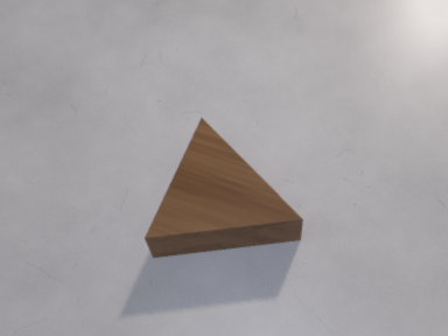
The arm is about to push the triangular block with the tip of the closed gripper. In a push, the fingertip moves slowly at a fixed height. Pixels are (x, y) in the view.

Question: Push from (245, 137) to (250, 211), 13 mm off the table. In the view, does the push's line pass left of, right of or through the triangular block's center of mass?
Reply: Right of it

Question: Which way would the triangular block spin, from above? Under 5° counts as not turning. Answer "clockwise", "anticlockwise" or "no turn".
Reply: clockwise
